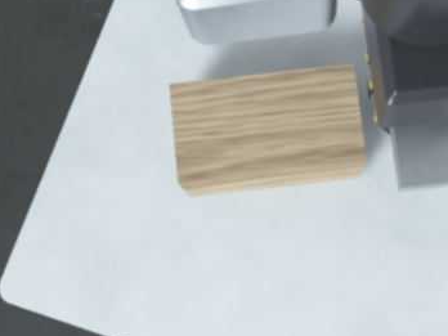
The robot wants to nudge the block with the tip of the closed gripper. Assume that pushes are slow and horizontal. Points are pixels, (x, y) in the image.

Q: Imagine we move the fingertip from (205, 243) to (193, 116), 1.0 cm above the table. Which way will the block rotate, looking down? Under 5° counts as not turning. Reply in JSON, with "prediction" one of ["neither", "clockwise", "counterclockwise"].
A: {"prediction": "clockwise"}
